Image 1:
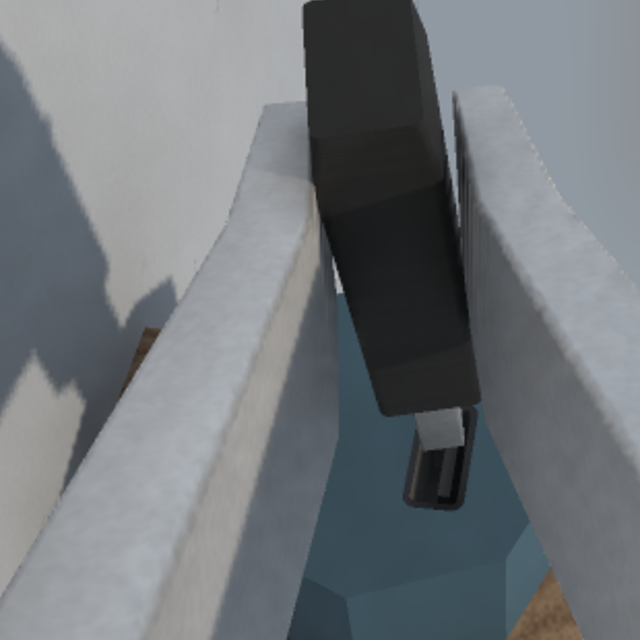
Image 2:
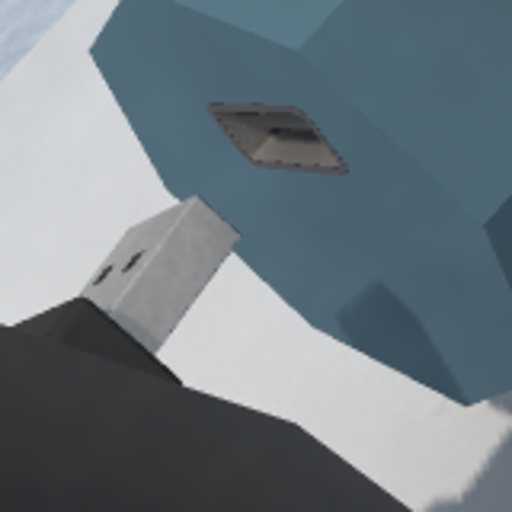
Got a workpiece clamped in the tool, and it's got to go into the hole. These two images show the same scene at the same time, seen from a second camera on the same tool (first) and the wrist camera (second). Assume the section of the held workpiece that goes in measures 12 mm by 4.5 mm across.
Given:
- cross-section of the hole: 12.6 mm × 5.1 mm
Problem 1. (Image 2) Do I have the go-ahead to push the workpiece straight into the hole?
No. Tilt the workpiece's tail end 6.2° left and 7.1° away from the camera, pivoting on its tip. Turn it 13.2° clockwise, as seen from its tail end. Then slide it straight in.
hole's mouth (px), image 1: (441, 454)
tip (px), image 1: (438, 398)
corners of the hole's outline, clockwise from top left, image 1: (427, 406), (471, 410), (456, 505), (409, 500)
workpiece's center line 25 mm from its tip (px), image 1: (408, 267)
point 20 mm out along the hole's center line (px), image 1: (434, 338)
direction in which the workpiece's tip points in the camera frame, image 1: [0.10, 0.58, 0.81]
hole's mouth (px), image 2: (275, 137)
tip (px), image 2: (184, 230)
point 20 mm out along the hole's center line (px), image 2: (91, 331)
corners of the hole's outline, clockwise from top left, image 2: (211, 110), (301, 114), (342, 167), (251, 159)
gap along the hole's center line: 9.7 mm
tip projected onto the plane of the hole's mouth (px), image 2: (273, 137)
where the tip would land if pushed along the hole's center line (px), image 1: (441, 452)
